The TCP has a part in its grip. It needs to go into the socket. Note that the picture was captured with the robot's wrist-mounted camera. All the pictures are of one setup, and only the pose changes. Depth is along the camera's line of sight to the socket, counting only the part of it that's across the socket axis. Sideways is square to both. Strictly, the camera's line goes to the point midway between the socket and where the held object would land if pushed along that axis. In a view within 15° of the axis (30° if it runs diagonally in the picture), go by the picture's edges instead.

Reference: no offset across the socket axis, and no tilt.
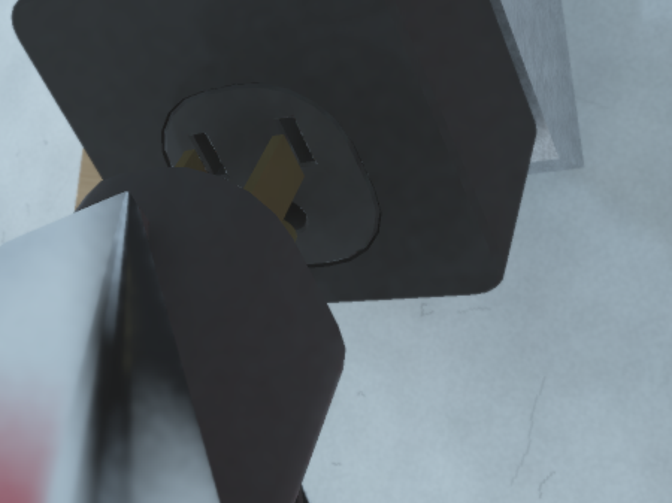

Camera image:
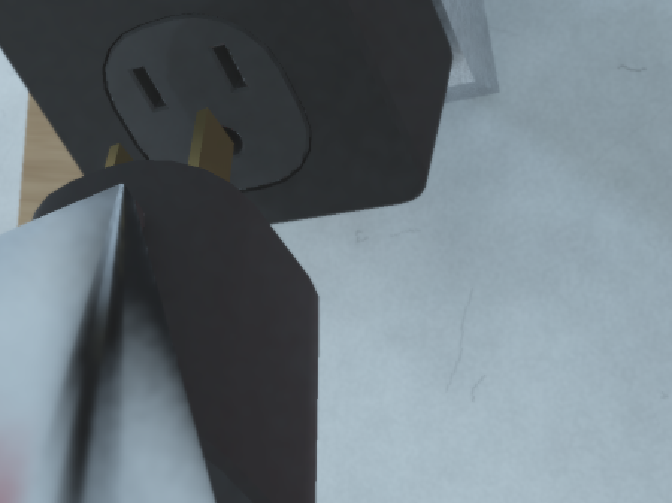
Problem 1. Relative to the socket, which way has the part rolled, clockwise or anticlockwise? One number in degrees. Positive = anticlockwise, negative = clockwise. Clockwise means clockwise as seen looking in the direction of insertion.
3
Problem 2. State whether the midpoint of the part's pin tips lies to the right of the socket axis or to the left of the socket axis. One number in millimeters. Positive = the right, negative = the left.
2.2
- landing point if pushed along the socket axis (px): (220, 116)
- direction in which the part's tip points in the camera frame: [0.13, -0.63, 0.76]

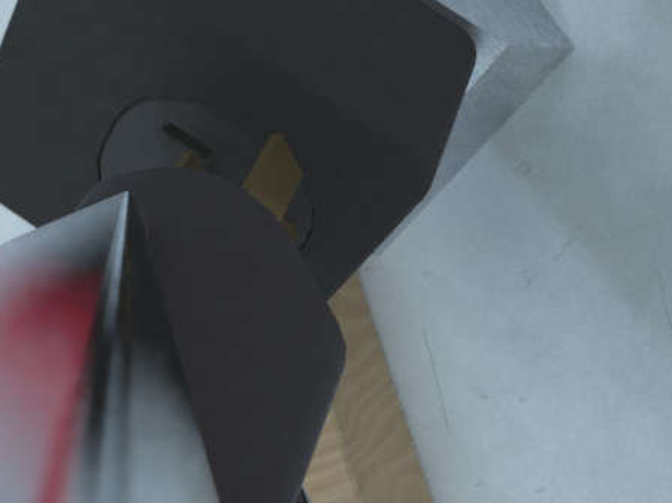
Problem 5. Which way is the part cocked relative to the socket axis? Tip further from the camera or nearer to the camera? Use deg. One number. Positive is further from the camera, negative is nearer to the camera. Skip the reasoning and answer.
-2
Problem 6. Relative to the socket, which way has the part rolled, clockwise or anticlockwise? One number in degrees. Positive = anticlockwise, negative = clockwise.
-37
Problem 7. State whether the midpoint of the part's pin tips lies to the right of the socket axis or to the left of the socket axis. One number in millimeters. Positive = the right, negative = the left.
6.5
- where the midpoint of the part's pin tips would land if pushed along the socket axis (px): (262, 191)
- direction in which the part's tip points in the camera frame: [0.40, -0.57, 0.72]

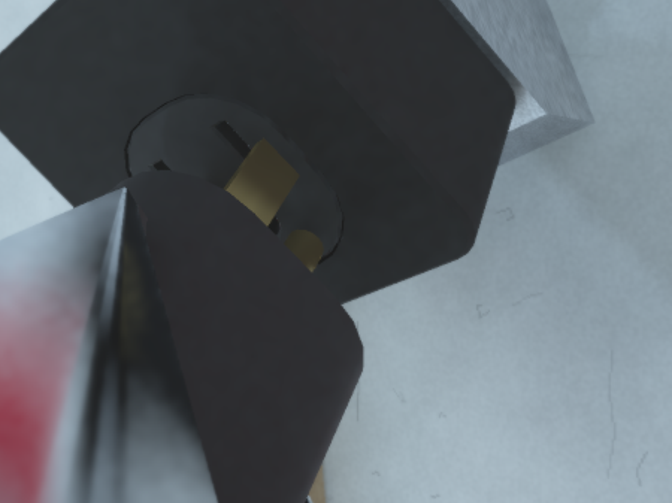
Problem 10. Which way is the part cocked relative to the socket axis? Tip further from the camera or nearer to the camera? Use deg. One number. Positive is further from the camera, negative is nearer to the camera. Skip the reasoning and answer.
1
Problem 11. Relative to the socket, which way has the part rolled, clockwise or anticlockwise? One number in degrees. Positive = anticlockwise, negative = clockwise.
5
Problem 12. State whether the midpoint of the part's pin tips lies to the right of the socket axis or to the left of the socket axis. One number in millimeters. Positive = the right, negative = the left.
5.9
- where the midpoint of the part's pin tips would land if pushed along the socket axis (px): (278, 203)
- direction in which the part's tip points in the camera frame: [0.45, -0.51, 0.73]

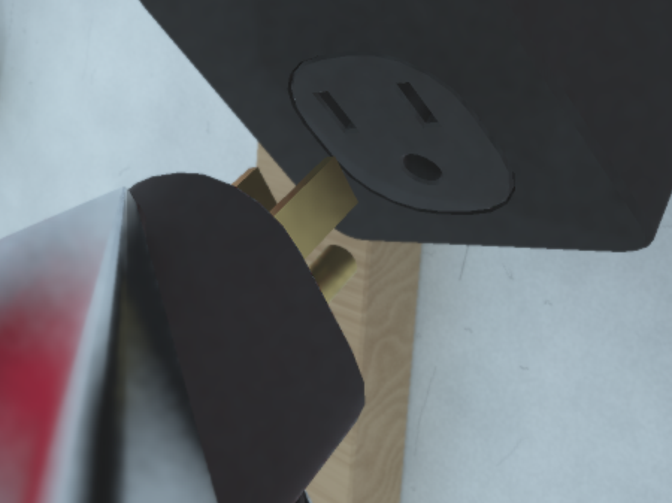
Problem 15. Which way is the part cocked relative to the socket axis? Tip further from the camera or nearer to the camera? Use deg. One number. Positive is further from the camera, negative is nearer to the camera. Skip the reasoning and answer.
14
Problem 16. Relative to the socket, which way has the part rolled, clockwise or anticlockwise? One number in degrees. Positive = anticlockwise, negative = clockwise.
2
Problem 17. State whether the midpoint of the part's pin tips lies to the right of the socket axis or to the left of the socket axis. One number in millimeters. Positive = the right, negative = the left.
-2.9
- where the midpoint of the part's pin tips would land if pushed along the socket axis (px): (367, 140)
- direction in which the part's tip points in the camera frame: [0.63, -0.49, 0.60]

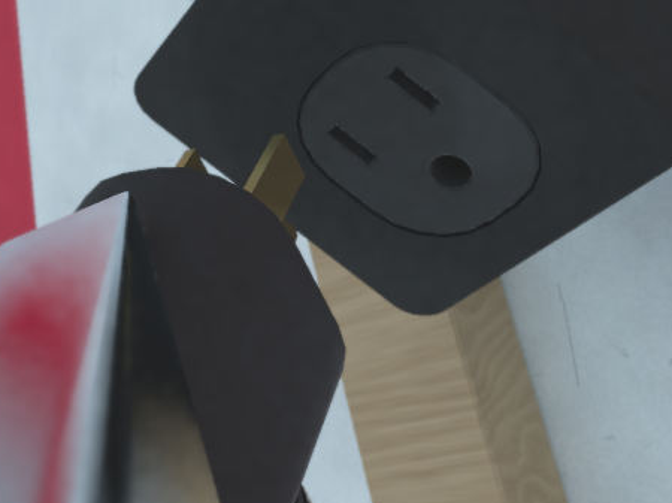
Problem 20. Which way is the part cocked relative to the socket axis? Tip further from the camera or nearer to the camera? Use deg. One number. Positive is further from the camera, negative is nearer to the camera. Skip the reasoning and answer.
0
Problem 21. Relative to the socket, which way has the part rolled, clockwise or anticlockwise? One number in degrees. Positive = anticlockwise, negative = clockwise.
-31
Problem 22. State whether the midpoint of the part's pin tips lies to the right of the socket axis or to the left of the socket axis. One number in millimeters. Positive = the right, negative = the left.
-14.4
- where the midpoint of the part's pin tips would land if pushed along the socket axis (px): (290, 138)
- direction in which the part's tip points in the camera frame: [0.40, -0.57, 0.72]

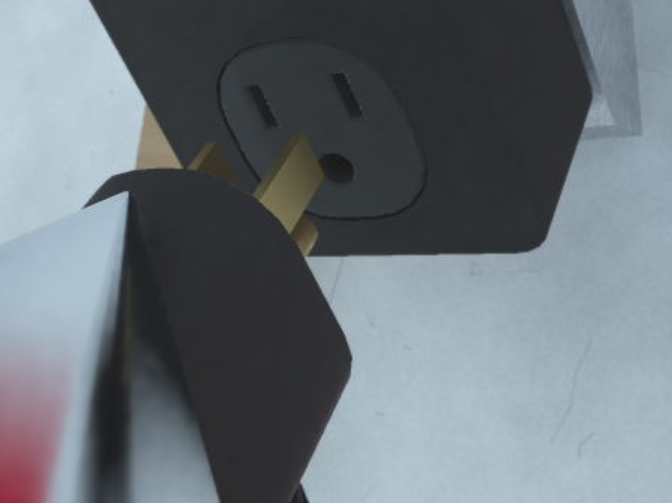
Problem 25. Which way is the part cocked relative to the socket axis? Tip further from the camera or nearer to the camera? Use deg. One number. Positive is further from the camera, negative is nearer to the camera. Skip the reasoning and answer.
-1
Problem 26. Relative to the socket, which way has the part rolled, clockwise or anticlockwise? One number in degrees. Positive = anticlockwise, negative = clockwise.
0
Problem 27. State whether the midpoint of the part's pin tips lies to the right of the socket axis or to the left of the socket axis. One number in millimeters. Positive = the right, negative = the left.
-0.1
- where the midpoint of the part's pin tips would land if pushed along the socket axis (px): (317, 134)
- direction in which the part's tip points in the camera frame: [0.48, -0.59, 0.65]

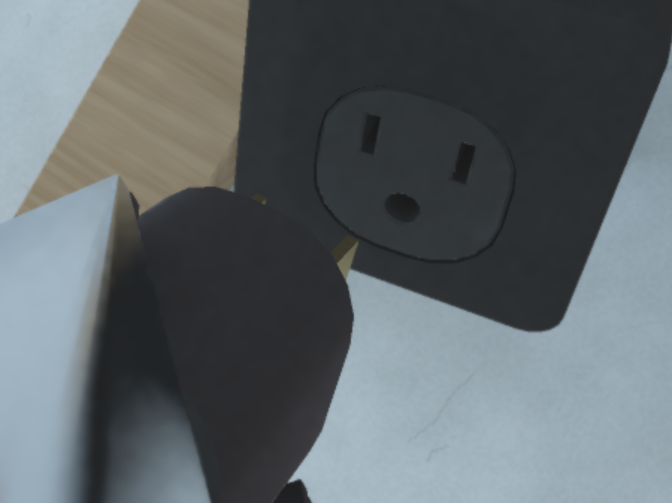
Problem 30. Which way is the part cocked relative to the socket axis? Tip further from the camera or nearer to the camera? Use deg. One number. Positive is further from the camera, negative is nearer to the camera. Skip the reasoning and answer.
15
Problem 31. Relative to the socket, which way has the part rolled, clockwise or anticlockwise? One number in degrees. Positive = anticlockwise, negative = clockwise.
-2
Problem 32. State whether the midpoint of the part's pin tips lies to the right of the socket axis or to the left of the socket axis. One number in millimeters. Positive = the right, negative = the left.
-8.3
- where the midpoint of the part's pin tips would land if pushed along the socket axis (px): (341, 177)
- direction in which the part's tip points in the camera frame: [0.52, -0.28, 0.81]
